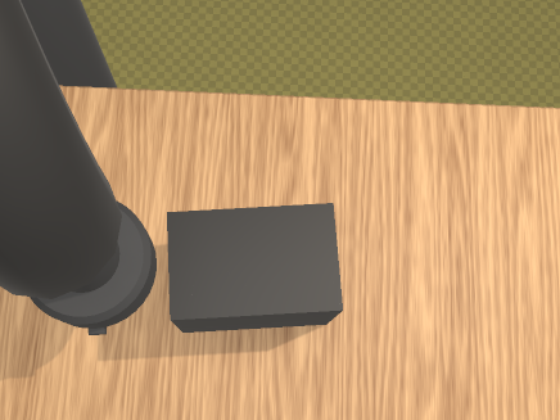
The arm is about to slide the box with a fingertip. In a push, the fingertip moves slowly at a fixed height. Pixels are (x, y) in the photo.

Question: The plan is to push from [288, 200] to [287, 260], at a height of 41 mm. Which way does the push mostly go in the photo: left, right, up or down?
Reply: down

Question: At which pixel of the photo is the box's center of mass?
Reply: [252, 272]

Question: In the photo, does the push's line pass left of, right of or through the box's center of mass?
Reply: Right of it

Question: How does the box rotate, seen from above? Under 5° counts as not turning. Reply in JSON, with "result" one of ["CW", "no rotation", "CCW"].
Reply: {"result": "CW"}
